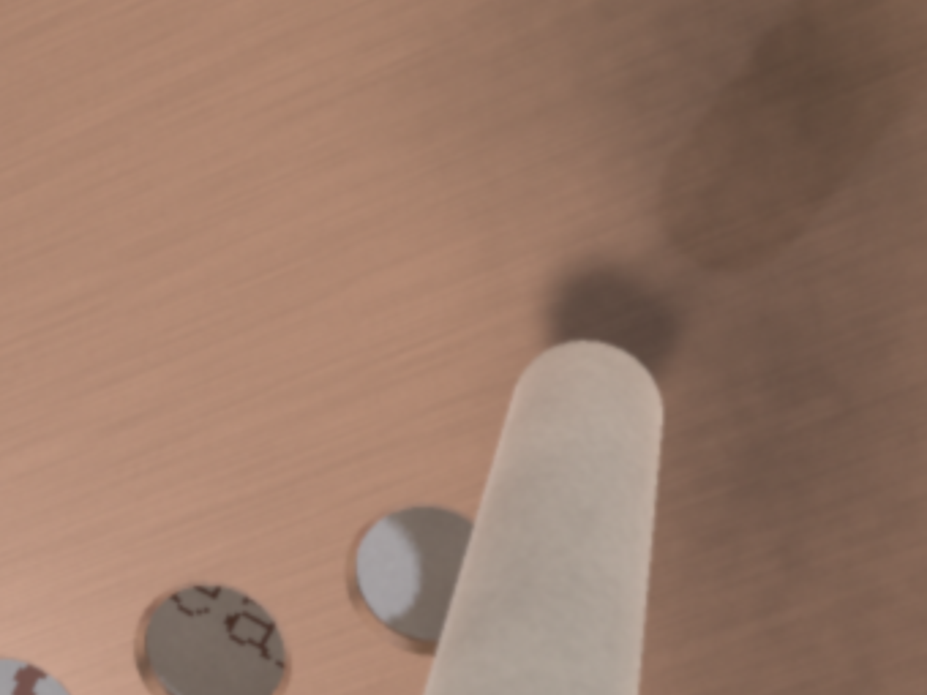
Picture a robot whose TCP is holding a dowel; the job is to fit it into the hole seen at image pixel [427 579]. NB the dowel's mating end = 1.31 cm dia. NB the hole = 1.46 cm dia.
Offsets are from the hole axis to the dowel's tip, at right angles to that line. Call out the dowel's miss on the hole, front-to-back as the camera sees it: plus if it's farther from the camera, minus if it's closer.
-26.2 mm
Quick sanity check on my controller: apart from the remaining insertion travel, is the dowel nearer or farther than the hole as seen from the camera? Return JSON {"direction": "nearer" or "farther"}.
{"direction": "nearer"}
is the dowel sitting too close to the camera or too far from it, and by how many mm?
too close to the camera, 26.2 mm
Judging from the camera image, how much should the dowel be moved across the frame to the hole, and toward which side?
10.0 mm toward the left
